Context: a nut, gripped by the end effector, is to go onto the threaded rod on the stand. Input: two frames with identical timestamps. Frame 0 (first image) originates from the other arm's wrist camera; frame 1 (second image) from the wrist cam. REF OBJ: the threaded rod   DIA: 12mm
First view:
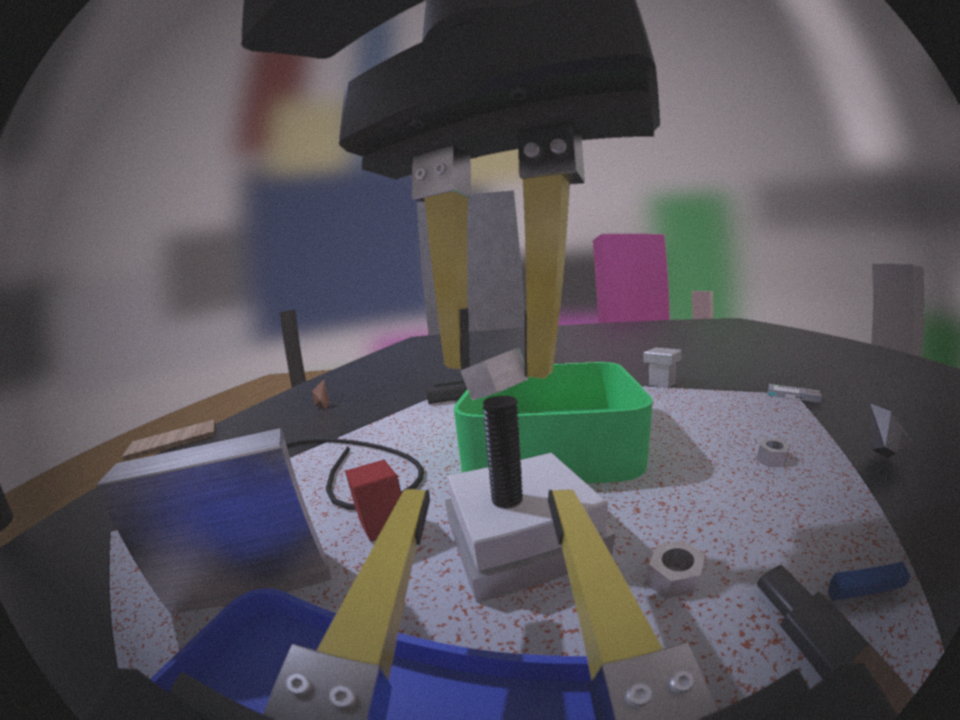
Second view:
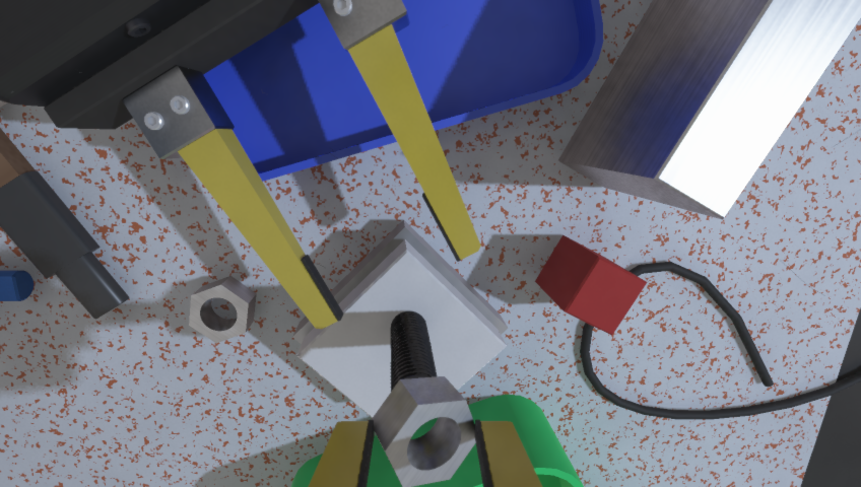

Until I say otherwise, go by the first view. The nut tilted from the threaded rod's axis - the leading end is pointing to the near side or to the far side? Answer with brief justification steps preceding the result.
If it were straight, the nut would be seen about 75° from end-on
It's seen about 85° from end-on
Its rear end leans 85 - 75 = 10° to the far side, so its leading end points to the near side
Answer: Near side

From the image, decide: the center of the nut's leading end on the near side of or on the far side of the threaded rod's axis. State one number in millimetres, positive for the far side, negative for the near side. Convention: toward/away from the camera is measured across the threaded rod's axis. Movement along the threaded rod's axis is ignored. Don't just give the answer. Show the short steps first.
The first view: leading end at (502, 387), threaded rod at (499, 400)
The second view: leading end at (415, 415), threaded rod at (416, 398)
Let g be the gap along the axis, d the offset away from the first view's camera, and s the offset to the right in the first view
s ≈ 1.2 mm
In the first view it looks 4.1 mm out along the axis: 0.95 g + 0.3 d = 4.1
In the second view it looks 3.6 mm out along the axis: 0.55 g + 0.77 d + 0.31 s = 3.6
Solving: g = 3.9 mm, d = 1.4 mm
Answer: 1.4
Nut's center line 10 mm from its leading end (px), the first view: (491, 359)
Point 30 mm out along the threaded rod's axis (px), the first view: (492, 308)
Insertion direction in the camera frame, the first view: [0.09, 0.98, 0.20]
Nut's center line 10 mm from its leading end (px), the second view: (434, 443)
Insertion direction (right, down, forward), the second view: [-0.07, -0.24, 0.97]
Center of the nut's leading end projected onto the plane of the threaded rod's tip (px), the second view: (414, 405)
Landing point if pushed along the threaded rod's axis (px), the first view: (503, 398)
